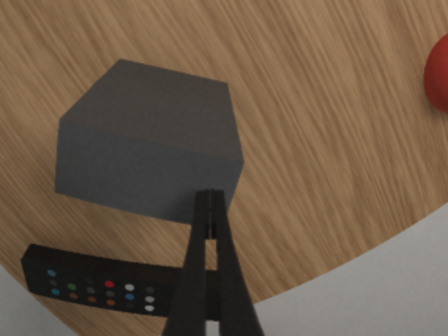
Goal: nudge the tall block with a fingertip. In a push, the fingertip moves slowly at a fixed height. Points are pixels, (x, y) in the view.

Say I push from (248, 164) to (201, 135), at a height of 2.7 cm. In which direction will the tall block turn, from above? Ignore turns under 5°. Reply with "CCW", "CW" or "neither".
neither

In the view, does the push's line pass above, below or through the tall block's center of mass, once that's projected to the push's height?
Through it

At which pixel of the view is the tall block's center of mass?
(158, 126)
